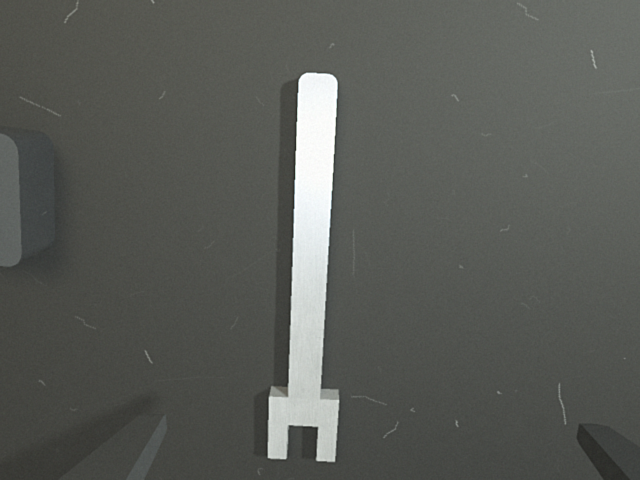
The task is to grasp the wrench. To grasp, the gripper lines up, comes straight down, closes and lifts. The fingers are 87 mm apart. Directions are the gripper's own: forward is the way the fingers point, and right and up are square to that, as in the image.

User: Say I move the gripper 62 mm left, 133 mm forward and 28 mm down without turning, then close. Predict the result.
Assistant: A finger hits the wrench on the way in.

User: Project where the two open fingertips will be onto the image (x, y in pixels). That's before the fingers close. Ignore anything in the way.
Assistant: [133, 300] and [308, 303]

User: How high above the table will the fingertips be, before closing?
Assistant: 5 mm
